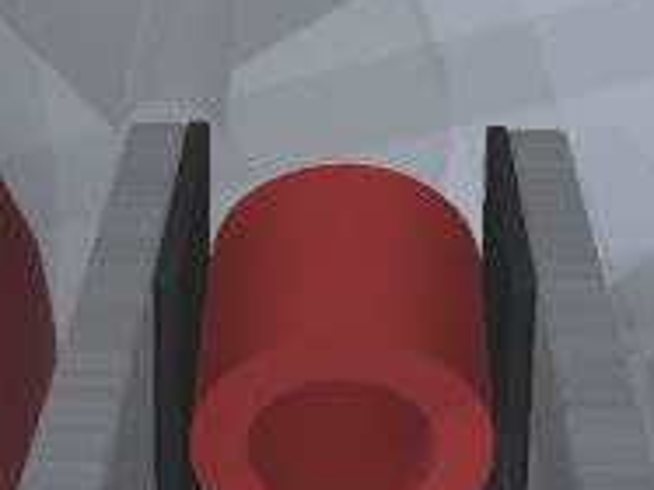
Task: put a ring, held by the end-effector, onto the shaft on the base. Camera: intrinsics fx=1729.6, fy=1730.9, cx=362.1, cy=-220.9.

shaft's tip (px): (170, 143)
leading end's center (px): (345, 265)
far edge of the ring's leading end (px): (332, 362)
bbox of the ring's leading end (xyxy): [210, 160, 479, 363]
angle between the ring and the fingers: 14°
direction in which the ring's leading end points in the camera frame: [0.00, -0.47, 0.88]
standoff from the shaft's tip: 14 mm
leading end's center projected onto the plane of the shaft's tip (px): (347, 120)
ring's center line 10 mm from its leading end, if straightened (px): (342, 387)
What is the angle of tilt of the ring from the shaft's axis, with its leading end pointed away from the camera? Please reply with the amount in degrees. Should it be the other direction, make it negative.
0
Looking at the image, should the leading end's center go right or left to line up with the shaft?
left
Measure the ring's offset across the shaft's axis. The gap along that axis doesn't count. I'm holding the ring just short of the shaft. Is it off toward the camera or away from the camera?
It's off toward the camera.
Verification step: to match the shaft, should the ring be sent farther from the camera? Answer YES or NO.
YES
